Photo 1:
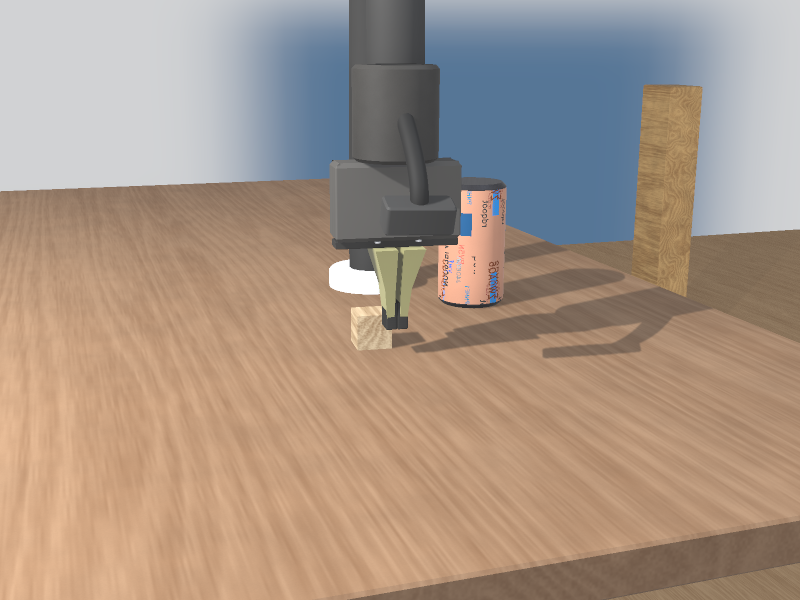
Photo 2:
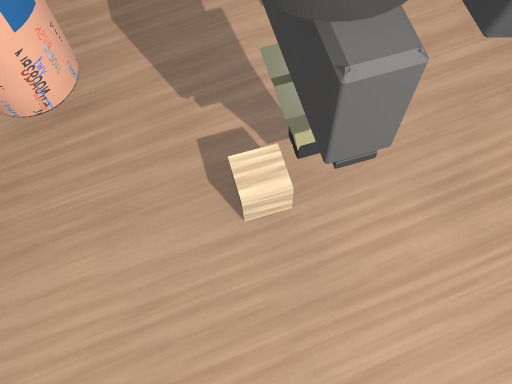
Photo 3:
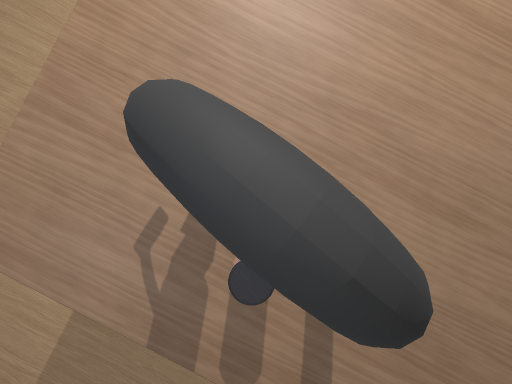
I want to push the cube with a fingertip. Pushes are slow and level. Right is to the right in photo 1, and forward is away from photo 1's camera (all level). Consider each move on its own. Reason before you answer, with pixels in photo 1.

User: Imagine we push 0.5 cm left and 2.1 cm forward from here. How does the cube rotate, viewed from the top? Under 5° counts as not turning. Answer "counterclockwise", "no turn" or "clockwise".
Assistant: Center of mass: (371, 327)
Path: (394, 326) to (389, 319)
Looking along the push, its line passes 1.3 cm right of the center of mass.
Pushing on the right turns it counterclockwise.
Answer: counterclockwise

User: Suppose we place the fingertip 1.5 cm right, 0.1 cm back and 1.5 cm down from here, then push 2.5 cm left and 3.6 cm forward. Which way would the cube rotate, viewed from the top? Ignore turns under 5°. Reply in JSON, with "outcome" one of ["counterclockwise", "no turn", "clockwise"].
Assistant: Center of mass: (371, 327)
Path: (412, 343) to (383, 331)
Looking along the push, its line passes 1.2 cm right of the center of mass.
Pushing on the right turns it counterclockwise.
Answer: {"outcome": "counterclockwise"}

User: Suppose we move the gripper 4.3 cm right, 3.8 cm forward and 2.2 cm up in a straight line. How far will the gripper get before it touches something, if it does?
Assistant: Path of the gripper's tip: (394, 326) to (444, 289)
Height above the table: 2.5 cm to 4.7 cm
Nothing is in the way.
Answer: All the way
